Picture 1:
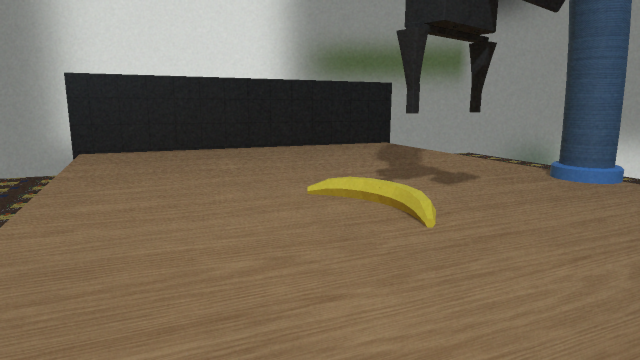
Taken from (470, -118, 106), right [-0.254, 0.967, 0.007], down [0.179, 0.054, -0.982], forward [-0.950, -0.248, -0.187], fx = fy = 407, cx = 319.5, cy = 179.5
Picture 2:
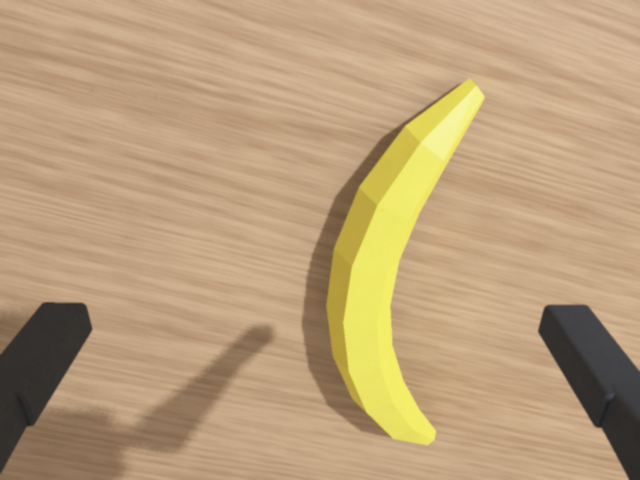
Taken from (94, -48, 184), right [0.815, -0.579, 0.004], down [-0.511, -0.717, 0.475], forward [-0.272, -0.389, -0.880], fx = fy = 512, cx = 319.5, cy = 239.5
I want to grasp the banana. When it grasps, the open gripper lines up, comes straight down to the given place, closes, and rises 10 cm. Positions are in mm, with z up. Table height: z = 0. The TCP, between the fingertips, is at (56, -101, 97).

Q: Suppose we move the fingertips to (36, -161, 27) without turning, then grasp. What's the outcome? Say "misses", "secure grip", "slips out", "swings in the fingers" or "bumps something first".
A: misses

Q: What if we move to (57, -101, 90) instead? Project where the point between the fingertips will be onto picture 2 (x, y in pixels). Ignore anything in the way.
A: (320, 296)

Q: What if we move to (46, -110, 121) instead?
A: (301, 457)

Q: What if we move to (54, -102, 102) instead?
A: (314, 339)

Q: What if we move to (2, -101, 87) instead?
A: (144, 391)

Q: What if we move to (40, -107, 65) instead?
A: (282, 290)

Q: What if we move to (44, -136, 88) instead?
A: (359, 405)

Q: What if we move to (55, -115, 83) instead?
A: (349, 322)

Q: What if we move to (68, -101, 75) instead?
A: (357, 236)
